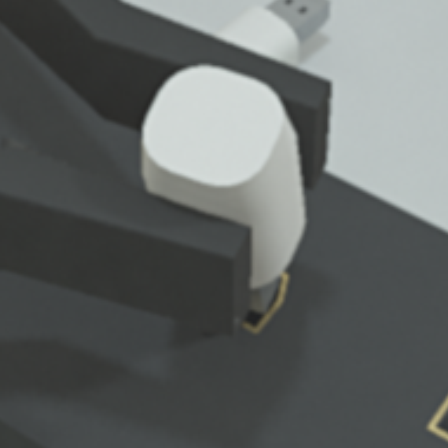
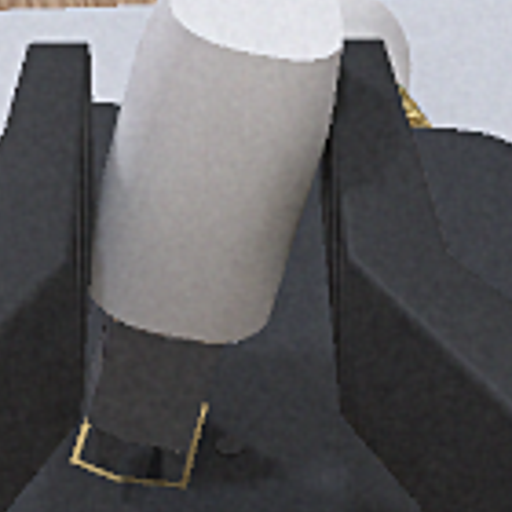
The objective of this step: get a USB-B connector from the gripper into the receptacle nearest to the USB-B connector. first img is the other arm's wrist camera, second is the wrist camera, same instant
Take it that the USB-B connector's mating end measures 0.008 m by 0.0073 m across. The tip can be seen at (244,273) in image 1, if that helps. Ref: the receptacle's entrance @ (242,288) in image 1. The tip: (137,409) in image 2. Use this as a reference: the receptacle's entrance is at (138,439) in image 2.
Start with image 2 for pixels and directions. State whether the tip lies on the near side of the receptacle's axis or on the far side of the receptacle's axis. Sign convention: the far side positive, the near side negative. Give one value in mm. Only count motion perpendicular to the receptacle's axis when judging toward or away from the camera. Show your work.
Image 2: tip at (137,409), receptacle at (138,439)
Image 1: tip at (244,273), receptacle at (242,288)
Let g be the gap along the axis, d the offset away from image 2's camera, and s the offset to the right in image 2
s ≈ 0.0 mm
In image 2 it looks 2.2 mm out along the axis: 0.74 g + 0.67 d = 2.2
In image 1 it looks 0.1 mm across the axis (right is positive): 0.94 d - 0.35 s = 0.1
Solving: g = 2.9 mm, d = 0.1 mm
So: 0.1
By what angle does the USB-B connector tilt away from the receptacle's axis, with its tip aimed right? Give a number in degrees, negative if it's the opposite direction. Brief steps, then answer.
Tip at (137,409)
30 mm back along its center line: (238,65)
If it were straight, that would be at (124,56)
The difference has a component of 114.1 px right
At about 15.68 px/mm, that's 114.1 / 15.68 = 7.3 mm
Its top leans asin(7.3 / 30) = 14° that way, so its tip points left
So: -14
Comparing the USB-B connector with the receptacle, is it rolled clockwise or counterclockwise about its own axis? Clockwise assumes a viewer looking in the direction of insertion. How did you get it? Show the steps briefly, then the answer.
Across its tip, its midline runs from (86,400) to (187,418)
Matched to the receptacle, that would run from (87,394) to (187,423)
So it's rolled about 10° counterclockwise
So: Counterclockwise
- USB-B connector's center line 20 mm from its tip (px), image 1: (227,194)
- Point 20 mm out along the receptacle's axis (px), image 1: (244,173)
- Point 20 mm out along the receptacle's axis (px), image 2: (129,219)
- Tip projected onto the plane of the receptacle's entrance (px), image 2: (138,438)
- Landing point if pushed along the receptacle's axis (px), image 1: (244,288)
